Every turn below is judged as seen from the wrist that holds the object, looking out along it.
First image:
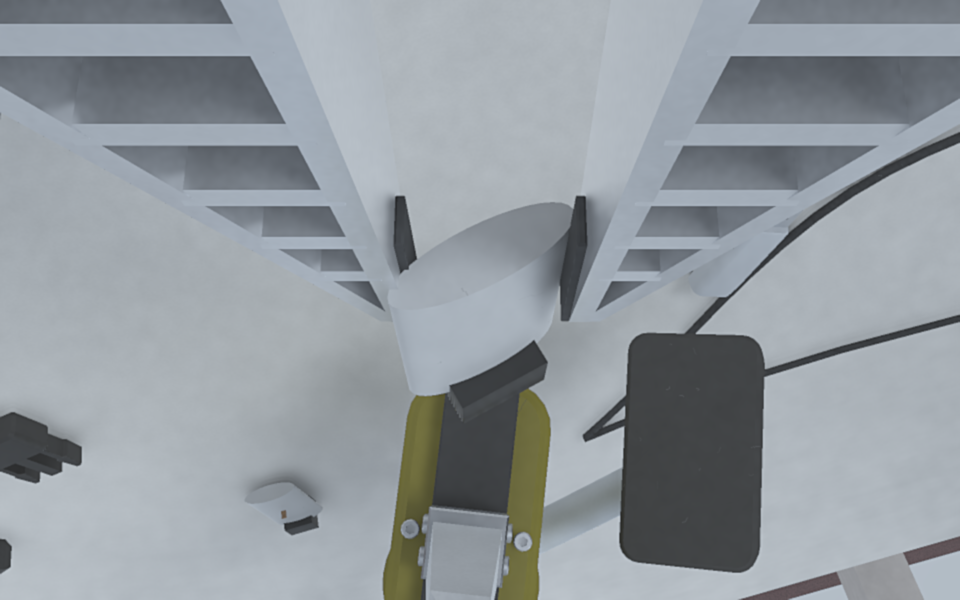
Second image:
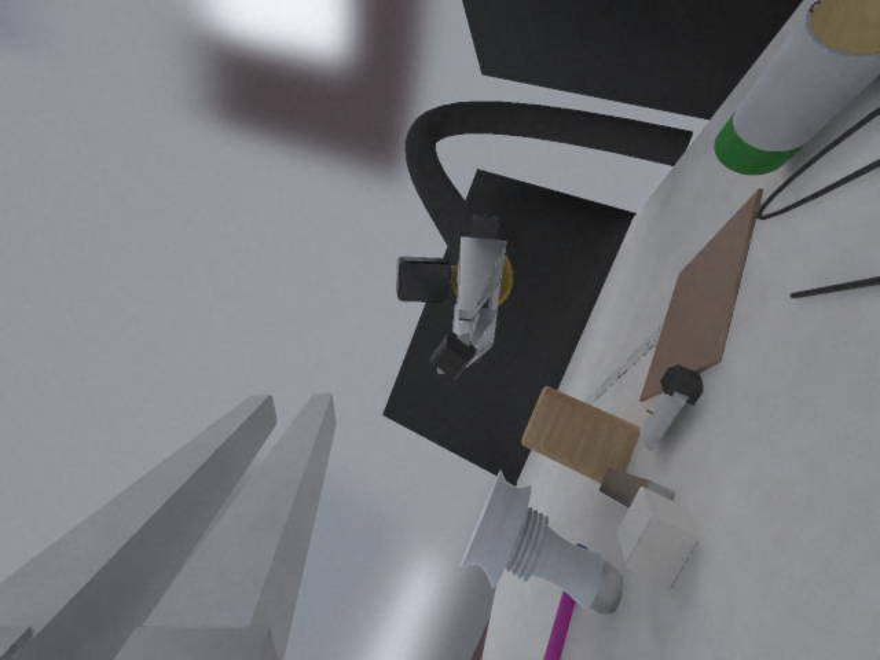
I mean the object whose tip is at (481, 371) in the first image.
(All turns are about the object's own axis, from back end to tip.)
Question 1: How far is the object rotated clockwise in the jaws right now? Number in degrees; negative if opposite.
-29.6
